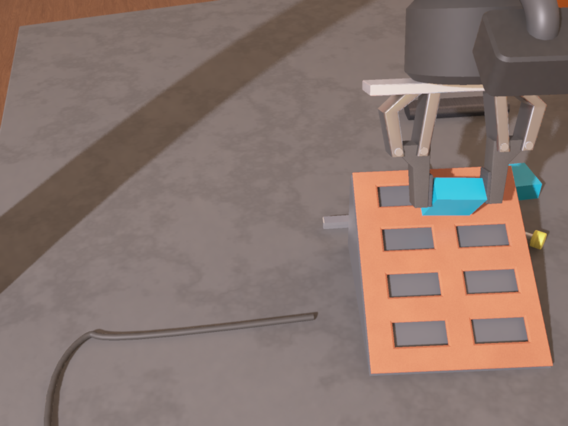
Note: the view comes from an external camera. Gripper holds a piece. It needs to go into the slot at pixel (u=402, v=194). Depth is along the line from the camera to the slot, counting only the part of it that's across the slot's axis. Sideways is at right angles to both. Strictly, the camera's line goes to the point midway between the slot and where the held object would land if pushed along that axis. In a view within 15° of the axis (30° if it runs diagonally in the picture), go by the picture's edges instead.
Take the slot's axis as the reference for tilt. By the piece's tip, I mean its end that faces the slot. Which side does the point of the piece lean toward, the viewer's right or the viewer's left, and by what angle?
The viewer's left, 9°
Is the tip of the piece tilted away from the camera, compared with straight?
No
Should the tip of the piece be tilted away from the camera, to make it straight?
Yes
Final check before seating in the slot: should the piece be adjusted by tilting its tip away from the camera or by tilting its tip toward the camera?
It should be adjusted by tilting its tip 5° away from the camera.
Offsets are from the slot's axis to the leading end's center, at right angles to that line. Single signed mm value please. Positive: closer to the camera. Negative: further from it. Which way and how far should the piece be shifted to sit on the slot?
-1.8
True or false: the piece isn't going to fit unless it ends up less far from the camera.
False
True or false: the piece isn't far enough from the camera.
True
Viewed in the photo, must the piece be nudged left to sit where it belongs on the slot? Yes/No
Yes
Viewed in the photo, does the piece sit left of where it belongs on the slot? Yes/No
No
